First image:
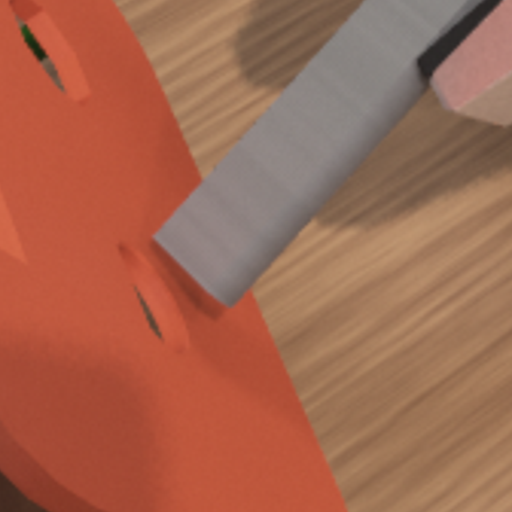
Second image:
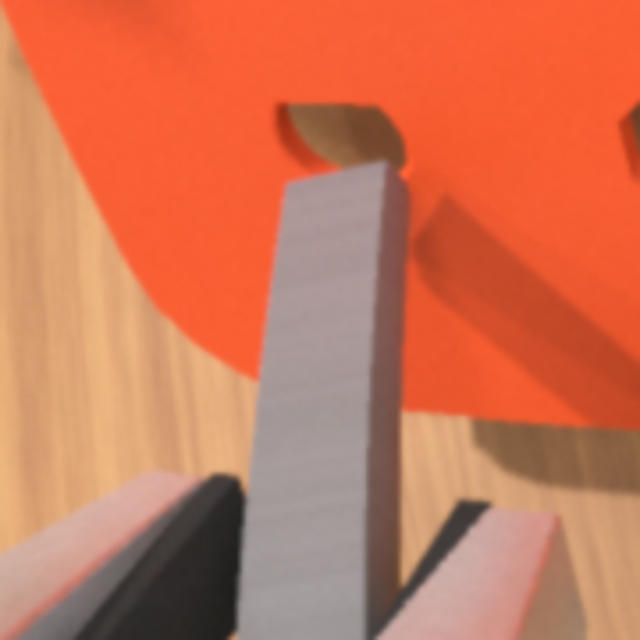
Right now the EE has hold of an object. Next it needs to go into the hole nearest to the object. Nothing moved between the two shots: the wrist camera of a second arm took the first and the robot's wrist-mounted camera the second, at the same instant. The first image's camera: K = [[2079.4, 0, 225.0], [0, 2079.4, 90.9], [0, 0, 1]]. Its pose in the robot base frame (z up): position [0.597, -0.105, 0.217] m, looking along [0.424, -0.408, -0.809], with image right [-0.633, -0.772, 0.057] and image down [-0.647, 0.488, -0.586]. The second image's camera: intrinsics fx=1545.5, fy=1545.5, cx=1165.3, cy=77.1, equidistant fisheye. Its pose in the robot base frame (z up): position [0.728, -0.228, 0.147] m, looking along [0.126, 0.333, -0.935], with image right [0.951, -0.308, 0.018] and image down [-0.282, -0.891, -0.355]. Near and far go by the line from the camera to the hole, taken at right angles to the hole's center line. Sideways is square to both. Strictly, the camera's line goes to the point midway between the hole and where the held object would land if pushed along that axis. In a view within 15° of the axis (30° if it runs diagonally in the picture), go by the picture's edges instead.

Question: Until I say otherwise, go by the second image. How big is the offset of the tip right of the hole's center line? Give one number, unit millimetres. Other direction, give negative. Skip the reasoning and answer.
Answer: 2.9

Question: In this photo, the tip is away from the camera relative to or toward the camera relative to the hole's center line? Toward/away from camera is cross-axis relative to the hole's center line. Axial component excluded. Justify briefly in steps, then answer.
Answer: The second image: tip at (347,200), hole at (340,142)
The first image: tip at (192,272), hole at (153,298)
Let g be the gap along the axis, d the offset away from the second image's camera, and s the offset to the right in the second image
s ≈ 2.9 mm
In the second image it looks 3.7 mm out along the axis: 0.76 g + 0.65 d - 0.01 s = 3.7
In the first image it looks -0.2 mm across the axis (down is positive): 0.93 d - 0.36 s = -0.2
Solving: g = 4.1 mm, d = 0.9 mm
Answer: away

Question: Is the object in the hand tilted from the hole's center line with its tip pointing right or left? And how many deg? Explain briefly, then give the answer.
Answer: Tip at (347,200)
30 mm back along its center line: (324,487)
If it were straight, that would be at (202,491)
The difference has a component of 105.9 px right
At about 14.29 px/mm, that's 105.9 / 14.29 = 7.4 mm
Its back end leans asin(7.4 / 30) = 14° that way, so its tip points left
Answer: 14° left

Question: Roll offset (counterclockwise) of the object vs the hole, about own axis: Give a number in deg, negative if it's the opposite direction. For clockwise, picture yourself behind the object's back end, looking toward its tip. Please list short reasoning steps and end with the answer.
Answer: Across its tip, its midline runs from (289,213) to (407,187)
Matched to the hole, that would run from (288,212) to (408,188)
So it's rolled about 1° counterclockwise
Answer: 1
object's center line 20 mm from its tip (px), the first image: (325,124)
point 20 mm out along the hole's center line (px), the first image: (321,196)
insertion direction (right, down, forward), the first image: [-0.83, 0.52, 0.20]
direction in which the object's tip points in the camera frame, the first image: [-0.67, 0.74, 0.02]
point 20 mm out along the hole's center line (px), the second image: (243,318)
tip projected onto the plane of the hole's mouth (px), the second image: (365,167)
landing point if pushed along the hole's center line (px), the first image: (159,292)
